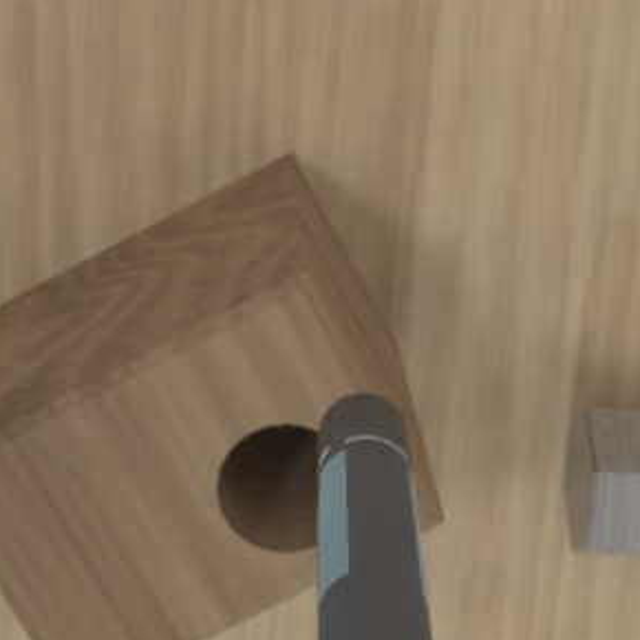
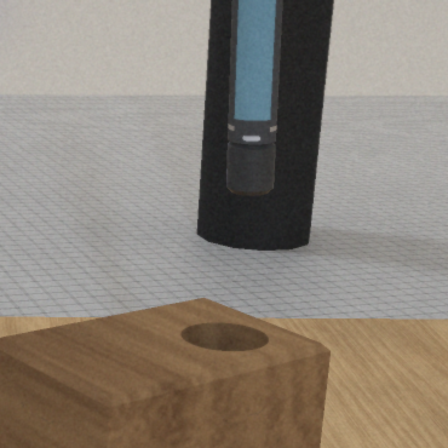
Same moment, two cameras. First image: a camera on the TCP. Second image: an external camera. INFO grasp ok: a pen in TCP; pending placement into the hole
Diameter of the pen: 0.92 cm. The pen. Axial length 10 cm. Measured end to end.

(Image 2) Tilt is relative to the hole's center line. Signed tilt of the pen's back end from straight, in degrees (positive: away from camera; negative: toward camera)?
-2°
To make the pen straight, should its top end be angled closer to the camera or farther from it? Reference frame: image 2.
It should be angled farther from the camera.
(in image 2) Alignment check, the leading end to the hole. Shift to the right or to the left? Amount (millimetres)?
2.6 mm left
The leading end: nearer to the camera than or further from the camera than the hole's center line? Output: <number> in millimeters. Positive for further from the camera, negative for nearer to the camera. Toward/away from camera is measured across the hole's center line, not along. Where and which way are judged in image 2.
18.4
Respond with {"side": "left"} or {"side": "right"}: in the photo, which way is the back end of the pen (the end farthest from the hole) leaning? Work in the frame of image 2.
{"side": "left"}
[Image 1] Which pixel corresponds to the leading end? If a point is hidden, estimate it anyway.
x=363, y=430
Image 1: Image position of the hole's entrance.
x=285, y=488
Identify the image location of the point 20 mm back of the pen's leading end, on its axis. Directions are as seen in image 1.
x=367, y=514
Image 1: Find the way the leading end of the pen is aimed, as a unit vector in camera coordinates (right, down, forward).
[0.06, -0.25, 0.97]
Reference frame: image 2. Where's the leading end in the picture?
x=249, y=191
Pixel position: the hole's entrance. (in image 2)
x=224, y=336
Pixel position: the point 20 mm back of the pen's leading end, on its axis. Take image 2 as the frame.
x=254, y=85
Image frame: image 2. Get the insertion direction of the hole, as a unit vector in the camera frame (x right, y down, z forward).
[-0.06, 0.92, 0.40]
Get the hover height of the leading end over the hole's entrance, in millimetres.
23.8
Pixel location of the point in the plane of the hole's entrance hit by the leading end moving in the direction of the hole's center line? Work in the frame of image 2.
x=240, y=308
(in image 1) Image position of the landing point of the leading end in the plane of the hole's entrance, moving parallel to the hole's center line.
x=349, y=355
